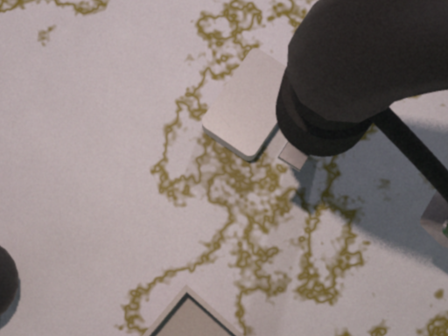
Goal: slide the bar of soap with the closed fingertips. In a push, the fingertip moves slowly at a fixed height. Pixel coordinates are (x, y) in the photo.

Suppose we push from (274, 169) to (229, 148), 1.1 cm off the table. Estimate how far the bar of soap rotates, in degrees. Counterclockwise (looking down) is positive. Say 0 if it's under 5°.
-29
